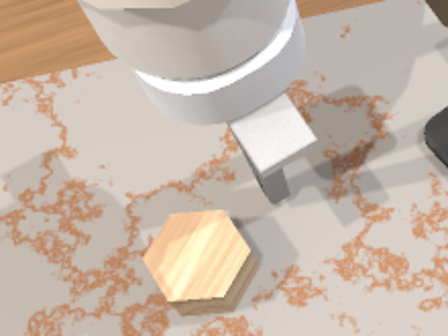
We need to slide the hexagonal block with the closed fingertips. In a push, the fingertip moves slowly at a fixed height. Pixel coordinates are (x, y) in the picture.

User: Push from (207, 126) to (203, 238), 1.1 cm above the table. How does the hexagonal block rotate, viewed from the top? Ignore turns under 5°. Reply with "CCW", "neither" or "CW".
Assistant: neither
